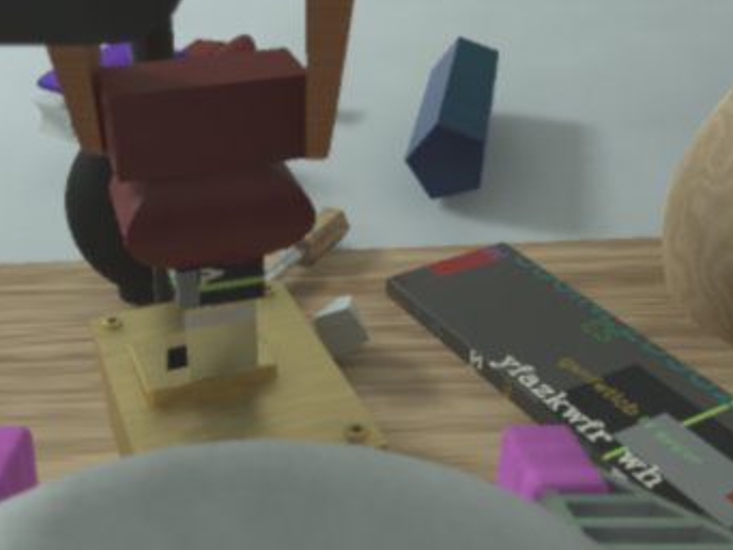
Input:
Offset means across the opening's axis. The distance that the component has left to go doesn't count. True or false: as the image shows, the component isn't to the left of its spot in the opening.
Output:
True
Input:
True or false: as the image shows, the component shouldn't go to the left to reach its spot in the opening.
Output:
False
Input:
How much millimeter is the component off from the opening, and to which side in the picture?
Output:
4.4 mm to the right
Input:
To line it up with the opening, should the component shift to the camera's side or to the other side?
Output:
the other side
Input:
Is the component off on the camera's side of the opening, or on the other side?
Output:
the camera's side
